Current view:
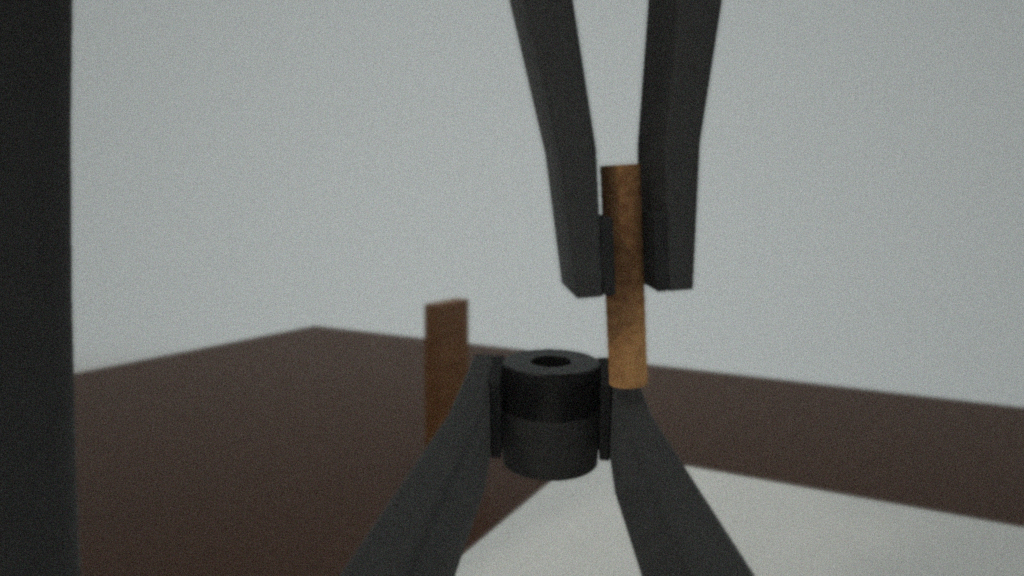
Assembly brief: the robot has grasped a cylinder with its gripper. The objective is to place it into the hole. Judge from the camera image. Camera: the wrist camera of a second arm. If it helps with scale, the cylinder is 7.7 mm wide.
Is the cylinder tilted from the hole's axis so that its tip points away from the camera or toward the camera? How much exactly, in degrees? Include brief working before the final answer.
If it were straight, the cylinder would be seen about 73° from end-on
It's seen about 72° from end-on
Its rear end leans 73 - 72 = 1° toward the camera, so its tip points away from the camera
Answer: 1° away

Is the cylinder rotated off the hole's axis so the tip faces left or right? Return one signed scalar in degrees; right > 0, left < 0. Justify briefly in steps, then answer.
Tip at (628, 382)
30 mm back along its center line: (622, 235)
If it were straight, that would be at (632, 235)
The difference has a component of 10.0 px left
At about 5.16 px/mm, that's 10.0 / 5.16 = 1.9 mm
Its rear end leans asin(1.9 / 30) = 4° that way, so its tip points right
Answer: 4

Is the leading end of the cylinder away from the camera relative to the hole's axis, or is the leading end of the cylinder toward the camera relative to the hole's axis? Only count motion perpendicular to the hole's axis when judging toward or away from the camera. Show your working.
Tip at (628, 382), hole at (551, 361)
Gap along the axis ≈ 0.4 mm
Pushed straight in, it lands at (628, 384)
Its miss has a component of 21.0 px toward the camera
Scale that way ≈ 1.33 px/mm
Offset = 21.0 / 1.33 = 15.8 mm
Answer: Toward

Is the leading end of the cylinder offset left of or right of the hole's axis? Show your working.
Tip at (628, 382), hole at (551, 361)
Gap along the axis ≈ 0.4 mm
Pushed straight in, it lands at (628, 384)
Its miss has a component of 77.4 px right
Scale that way ≈ 4.66 px/mm
Offset = 77.4 / 4.66 = 16.6 mm
Answer: Right

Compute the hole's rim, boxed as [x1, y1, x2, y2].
[531, 355, 570, 366]

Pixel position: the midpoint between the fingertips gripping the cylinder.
(623, 285)

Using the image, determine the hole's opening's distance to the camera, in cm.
15.5 cm

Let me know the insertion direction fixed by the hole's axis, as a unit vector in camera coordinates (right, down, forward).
[0.00, 0.99, 0.15]

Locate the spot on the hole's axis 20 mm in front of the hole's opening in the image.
(551, 274)

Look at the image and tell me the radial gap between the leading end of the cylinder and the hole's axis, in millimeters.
22.9

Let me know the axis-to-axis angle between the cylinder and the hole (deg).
4
